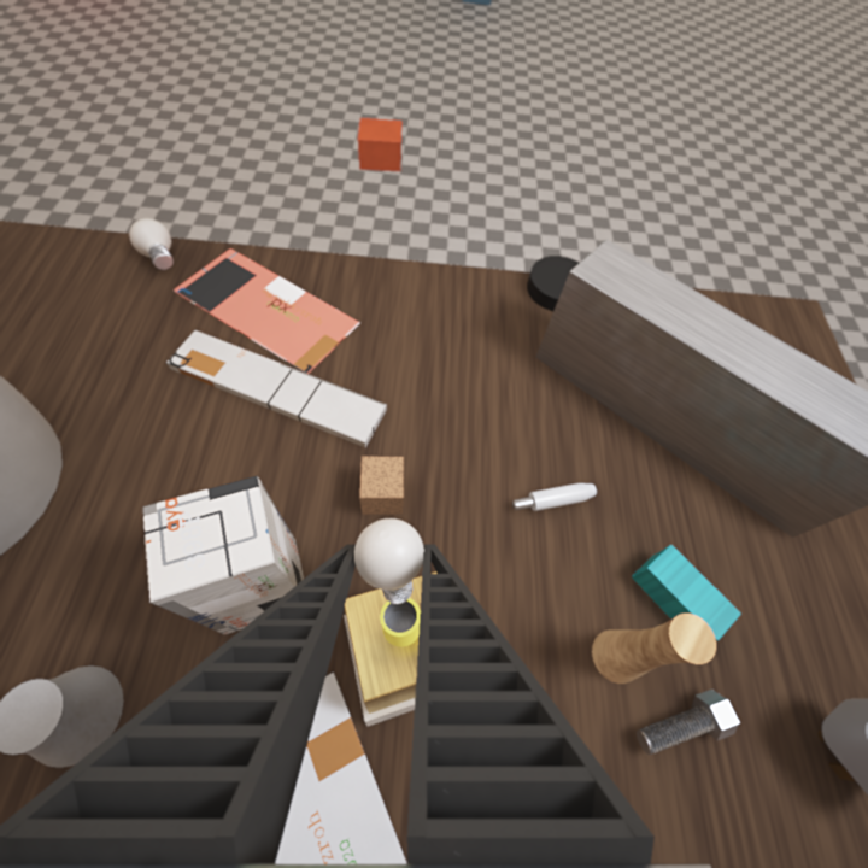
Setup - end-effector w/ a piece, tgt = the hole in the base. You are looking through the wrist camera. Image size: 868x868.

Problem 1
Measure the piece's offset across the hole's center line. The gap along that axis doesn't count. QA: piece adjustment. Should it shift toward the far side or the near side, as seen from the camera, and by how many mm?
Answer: Near side, 5.4 mm
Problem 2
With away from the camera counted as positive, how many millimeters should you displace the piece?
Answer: -5.4 mm
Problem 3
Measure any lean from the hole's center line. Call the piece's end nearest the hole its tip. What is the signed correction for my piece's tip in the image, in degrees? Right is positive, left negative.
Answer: -3.4°
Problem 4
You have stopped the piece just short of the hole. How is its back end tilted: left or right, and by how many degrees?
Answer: Left, 3.4°
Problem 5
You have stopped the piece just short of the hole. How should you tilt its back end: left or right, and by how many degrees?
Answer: Right, 3.4°
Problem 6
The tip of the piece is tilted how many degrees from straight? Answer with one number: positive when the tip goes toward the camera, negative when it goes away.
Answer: +5.2°
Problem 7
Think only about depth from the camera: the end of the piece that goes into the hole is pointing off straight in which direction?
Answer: Toward the camera
